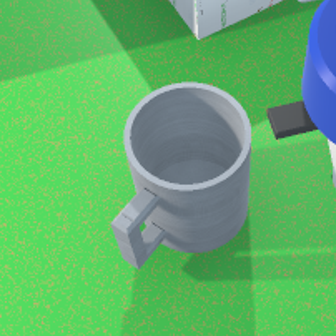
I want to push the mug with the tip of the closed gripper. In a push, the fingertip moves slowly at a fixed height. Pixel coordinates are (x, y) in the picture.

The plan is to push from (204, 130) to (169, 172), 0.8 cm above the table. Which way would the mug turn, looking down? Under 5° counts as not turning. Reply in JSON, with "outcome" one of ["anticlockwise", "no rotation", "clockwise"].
{"outcome": "anticlockwise"}
